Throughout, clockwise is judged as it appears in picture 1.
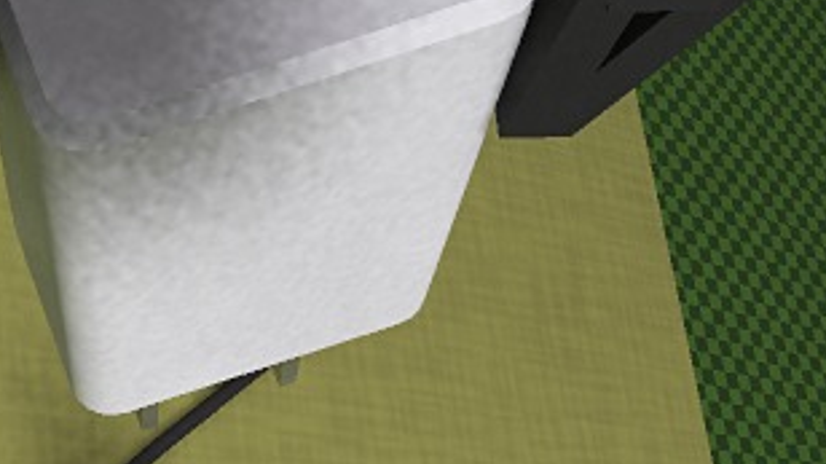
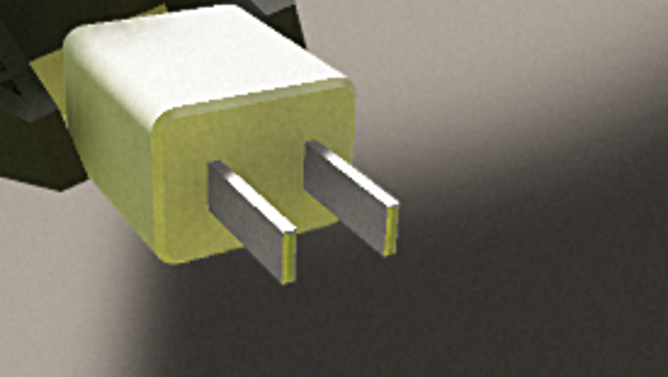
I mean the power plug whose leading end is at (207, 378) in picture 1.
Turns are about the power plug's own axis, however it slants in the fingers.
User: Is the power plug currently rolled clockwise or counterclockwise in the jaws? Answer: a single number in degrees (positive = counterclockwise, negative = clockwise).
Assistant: +17

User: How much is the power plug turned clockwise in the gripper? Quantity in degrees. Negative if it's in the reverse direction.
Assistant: -17

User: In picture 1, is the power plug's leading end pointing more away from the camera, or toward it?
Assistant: Away
